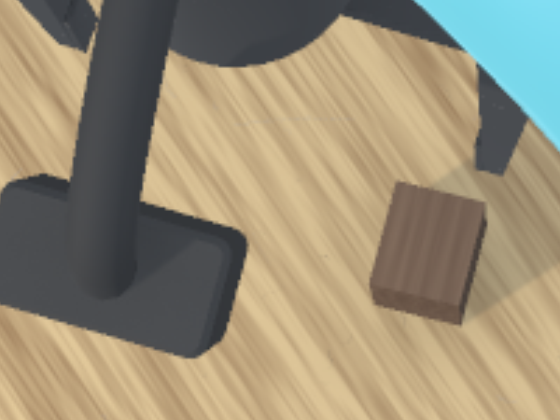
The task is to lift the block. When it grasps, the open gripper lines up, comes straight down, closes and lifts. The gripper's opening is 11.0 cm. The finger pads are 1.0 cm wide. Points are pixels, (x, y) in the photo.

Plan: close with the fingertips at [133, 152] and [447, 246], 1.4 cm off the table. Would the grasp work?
No.
